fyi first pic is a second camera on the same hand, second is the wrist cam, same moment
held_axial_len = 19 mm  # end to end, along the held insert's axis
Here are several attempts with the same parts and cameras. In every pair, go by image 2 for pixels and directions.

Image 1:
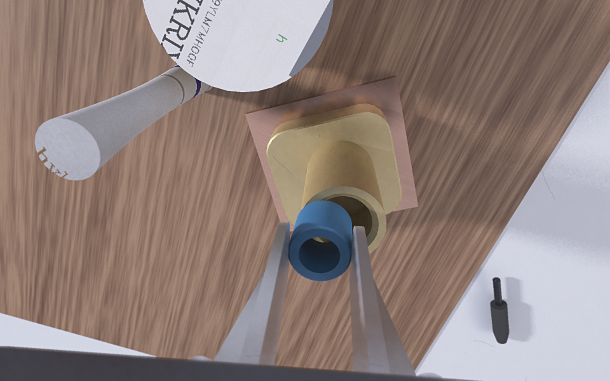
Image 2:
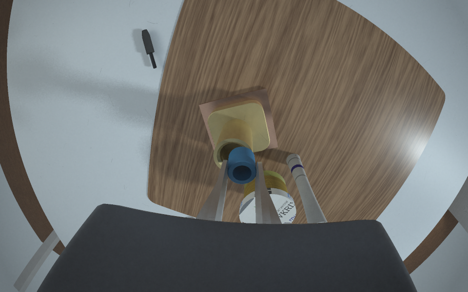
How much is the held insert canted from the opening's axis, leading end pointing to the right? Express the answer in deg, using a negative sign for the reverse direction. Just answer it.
-3

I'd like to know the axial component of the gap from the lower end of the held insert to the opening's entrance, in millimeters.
1.3

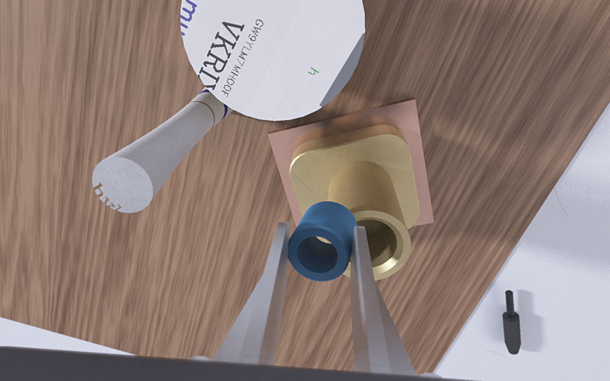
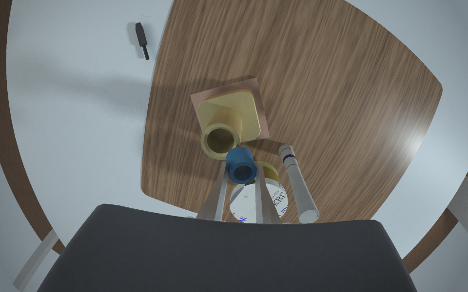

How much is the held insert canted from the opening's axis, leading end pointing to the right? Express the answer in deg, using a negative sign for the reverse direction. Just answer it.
-11

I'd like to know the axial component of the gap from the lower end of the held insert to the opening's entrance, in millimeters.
4.3

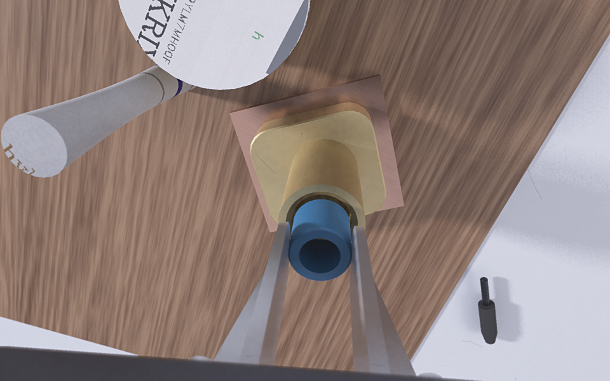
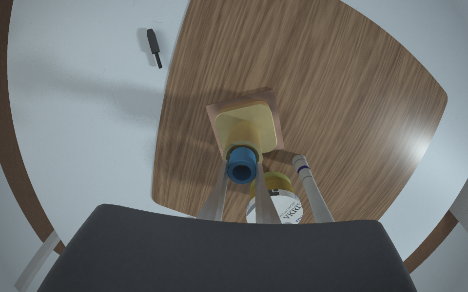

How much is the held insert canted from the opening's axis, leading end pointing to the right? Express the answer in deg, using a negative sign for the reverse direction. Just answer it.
0

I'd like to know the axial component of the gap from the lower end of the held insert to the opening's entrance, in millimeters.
0.2
